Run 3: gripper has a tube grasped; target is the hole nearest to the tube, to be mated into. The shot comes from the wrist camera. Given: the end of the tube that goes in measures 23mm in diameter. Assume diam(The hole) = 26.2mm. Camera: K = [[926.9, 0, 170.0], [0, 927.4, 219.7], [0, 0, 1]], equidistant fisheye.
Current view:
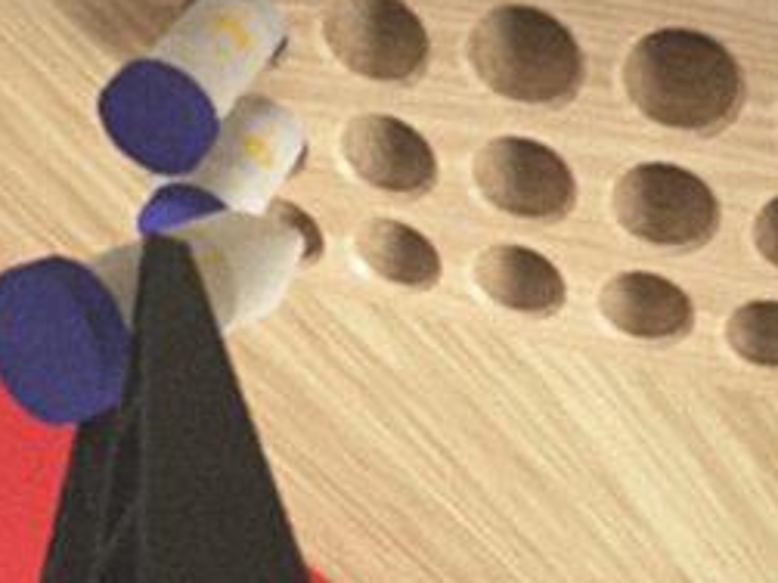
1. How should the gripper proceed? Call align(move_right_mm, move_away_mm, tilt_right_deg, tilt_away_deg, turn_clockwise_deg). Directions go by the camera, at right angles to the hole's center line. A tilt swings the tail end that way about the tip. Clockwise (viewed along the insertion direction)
align(8.8, 5.8, 19, 23, 0)
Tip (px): [293, 241]
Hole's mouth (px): [383, 158]
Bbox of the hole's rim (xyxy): [336, 117, 431, 197]
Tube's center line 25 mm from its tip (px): [228, 268]
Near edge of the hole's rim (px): [402, 126]
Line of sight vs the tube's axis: 35 degrees
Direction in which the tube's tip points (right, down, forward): [0.63, -0.20, 0.75]
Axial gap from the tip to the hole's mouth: 42.9 mm
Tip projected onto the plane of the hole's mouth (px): [361, 127]
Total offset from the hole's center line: 10.6 mm
